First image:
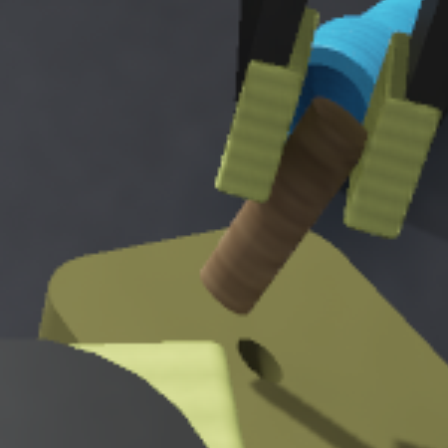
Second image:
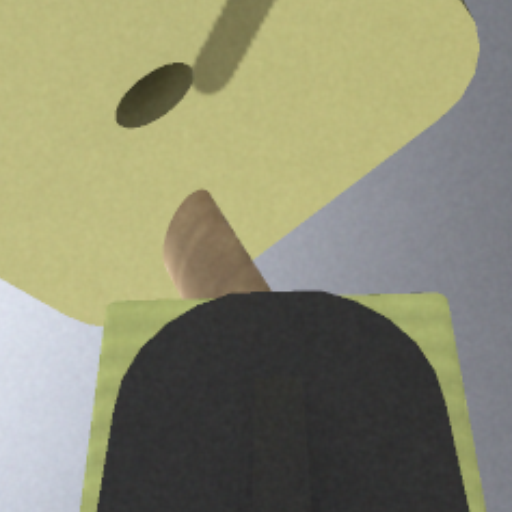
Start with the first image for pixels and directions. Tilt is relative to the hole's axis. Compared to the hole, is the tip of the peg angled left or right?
Left.
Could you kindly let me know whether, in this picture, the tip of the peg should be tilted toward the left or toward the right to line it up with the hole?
The tip should be tilted toward the right.
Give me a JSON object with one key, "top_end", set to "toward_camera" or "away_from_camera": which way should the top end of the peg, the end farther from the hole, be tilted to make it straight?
{"top_end": "away_from_camera"}
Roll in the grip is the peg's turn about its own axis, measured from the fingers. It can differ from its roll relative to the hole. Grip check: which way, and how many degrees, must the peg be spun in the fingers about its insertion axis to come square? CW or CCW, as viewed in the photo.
CCW 27°
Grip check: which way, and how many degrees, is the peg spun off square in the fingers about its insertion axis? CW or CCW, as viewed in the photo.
CW 27°
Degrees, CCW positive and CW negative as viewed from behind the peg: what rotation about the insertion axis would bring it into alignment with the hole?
-23°
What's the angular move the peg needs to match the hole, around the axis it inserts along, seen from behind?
23 degrees clockwise
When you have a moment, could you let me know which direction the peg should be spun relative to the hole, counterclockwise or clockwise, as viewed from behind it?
Clockwise
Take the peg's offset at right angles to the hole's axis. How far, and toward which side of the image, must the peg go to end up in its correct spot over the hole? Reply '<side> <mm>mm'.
right 8mm
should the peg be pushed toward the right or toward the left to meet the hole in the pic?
toward the right
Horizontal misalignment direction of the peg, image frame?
left
